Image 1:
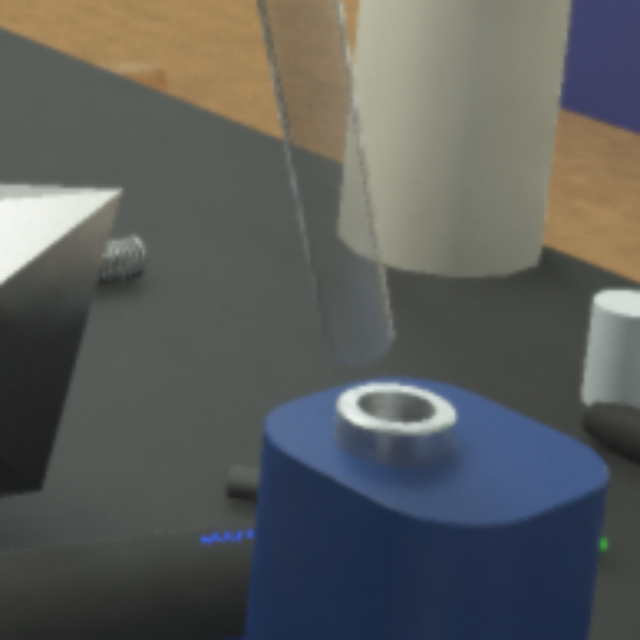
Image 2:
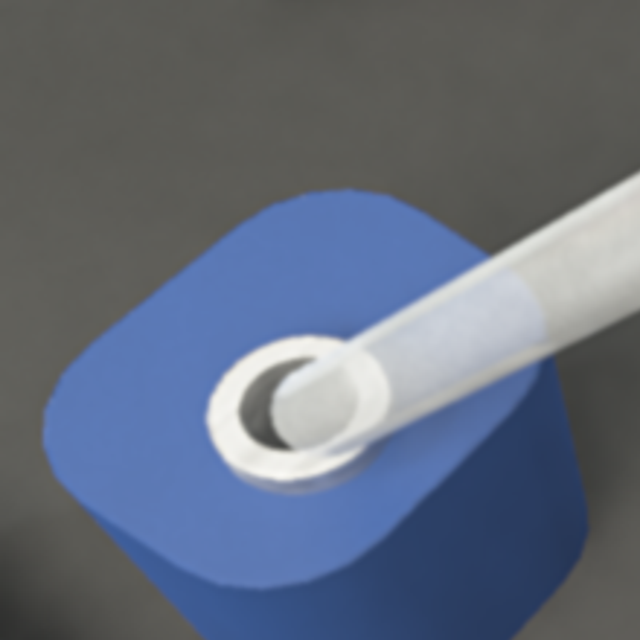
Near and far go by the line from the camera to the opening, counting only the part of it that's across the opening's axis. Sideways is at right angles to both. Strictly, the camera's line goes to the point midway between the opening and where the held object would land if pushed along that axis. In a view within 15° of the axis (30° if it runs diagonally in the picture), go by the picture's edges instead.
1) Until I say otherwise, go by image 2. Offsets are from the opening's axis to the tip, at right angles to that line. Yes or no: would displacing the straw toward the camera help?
No

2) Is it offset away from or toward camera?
Toward

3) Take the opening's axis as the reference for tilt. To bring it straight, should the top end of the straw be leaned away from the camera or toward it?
Lean it 23 degrees away from the camera.

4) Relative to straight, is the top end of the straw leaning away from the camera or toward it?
It leans 23 degrees toward the camera.

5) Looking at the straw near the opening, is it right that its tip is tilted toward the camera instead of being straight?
No

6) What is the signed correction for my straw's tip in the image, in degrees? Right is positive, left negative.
24°

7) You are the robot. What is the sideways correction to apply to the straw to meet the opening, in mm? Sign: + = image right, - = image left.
-1.6 mm
